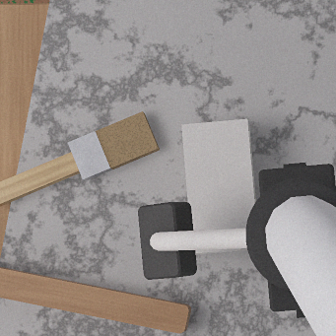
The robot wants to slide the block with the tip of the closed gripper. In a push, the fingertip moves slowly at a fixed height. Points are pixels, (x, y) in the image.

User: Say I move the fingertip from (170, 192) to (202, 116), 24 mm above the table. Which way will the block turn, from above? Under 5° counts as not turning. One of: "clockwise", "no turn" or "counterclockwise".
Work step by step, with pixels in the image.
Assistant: In the image, it goes mostly up.
The center of mass is at (221, 188).
The push's line passes left of the center of mass.
Pushing up, left of the center of mass, turns it clockwise.
Answer: clockwise
